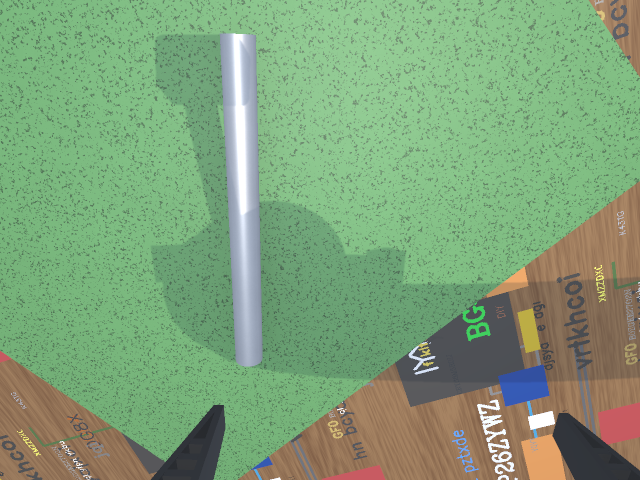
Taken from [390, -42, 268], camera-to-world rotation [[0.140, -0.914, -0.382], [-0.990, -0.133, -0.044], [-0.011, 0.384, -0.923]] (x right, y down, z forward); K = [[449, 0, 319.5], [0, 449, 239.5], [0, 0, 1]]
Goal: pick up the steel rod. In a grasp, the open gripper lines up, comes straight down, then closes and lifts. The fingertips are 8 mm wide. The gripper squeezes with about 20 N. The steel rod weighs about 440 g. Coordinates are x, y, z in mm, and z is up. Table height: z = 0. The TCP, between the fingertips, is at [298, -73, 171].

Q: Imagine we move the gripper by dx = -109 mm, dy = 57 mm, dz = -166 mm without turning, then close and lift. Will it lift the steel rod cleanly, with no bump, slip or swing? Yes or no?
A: No

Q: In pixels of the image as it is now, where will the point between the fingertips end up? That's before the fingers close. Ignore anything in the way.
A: [248, 351]
